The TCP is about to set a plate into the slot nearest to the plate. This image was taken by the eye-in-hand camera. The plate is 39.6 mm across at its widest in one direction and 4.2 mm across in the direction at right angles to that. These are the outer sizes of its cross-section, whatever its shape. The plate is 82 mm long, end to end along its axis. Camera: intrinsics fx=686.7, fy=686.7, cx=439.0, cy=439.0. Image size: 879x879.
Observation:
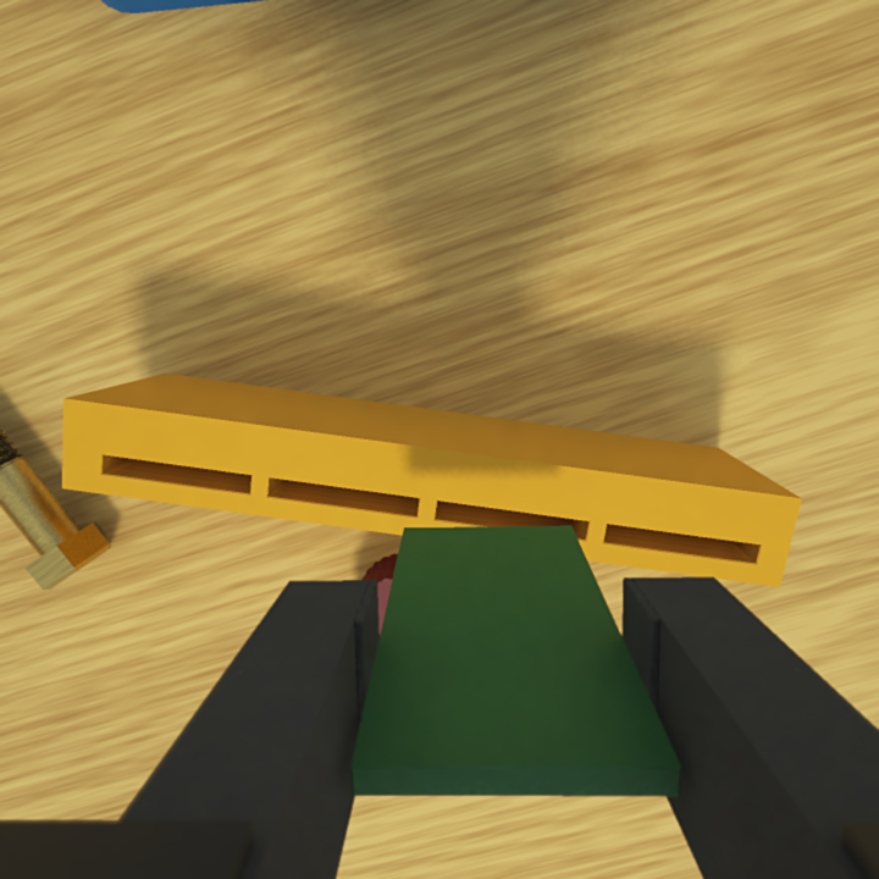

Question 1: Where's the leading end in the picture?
(487, 534)
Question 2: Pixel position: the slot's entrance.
(511, 520)
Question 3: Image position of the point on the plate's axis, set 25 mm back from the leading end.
(492, 579)
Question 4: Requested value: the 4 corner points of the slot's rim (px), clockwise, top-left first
(437, 500), (589, 521), (586, 540), (434, 519)
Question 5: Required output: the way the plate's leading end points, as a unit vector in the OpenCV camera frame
[0.03, -0.23, 0.97]
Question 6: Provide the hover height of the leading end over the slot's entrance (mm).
19.7 mm
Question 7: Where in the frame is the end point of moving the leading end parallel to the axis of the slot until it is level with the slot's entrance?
(485, 509)
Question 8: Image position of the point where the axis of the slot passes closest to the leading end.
(516, 547)
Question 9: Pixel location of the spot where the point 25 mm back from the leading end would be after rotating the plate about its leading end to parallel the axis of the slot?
(490, 576)
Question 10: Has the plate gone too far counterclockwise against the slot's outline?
Yes
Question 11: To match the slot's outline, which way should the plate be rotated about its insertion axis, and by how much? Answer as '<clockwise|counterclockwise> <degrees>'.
clockwise 9
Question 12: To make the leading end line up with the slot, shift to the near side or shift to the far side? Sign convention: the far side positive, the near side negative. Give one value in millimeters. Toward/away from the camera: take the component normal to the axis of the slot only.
3.8
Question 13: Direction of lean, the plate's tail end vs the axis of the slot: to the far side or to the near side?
far side
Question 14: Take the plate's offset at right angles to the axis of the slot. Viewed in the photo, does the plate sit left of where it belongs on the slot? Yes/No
Yes
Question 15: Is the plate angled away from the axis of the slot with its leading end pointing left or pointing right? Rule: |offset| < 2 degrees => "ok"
ok
